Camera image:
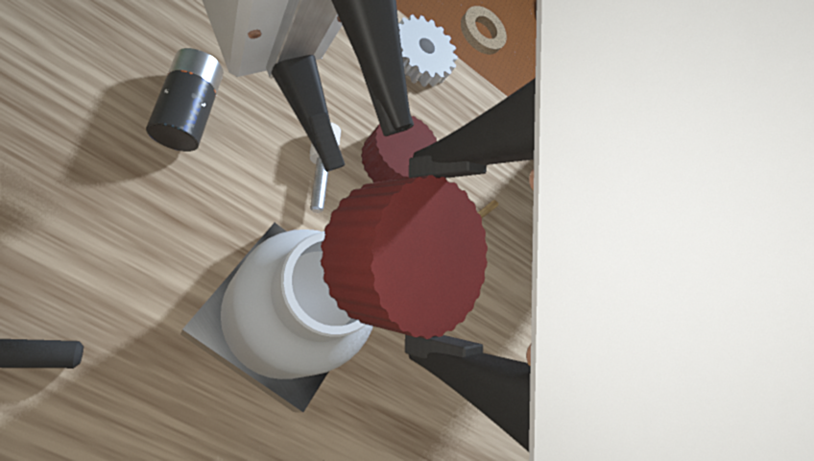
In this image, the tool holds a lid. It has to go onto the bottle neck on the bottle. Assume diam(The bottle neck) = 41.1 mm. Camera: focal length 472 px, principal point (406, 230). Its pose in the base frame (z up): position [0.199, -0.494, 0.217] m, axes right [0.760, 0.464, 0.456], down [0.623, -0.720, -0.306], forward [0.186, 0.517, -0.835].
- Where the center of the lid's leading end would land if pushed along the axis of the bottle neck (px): (346, 276)
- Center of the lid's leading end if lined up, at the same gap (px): (369, 259)
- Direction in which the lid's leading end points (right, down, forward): [-0.66, 0.00, 0.75]
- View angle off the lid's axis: 38°
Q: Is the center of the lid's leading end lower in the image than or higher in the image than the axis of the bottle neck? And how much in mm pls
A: Higher, 2.6 mm
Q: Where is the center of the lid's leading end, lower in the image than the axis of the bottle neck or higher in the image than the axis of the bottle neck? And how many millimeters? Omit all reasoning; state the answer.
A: Higher, 2.6 mm
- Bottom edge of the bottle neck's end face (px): (332, 334)
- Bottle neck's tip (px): (335, 281)
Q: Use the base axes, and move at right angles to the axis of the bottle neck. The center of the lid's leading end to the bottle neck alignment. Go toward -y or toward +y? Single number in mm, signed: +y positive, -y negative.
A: -4.5
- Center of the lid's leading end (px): (382, 253)
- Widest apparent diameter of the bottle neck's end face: 103 px
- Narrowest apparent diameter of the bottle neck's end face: 96 px
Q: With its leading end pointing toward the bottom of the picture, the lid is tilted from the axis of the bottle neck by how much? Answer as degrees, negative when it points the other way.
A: -15
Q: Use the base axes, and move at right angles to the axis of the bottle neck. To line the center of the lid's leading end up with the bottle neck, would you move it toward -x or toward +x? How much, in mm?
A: -x, 2.4 mm
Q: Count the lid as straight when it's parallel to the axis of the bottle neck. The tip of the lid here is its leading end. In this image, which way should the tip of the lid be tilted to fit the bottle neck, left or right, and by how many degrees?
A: Right, 15 degrees
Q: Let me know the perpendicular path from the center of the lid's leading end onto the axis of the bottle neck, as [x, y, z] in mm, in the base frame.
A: [-2.4, -4.5, 0.0]
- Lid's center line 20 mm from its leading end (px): (424, 256)
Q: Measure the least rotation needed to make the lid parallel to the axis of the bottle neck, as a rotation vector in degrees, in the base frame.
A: [-5, -21, 0]
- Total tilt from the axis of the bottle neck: 22°
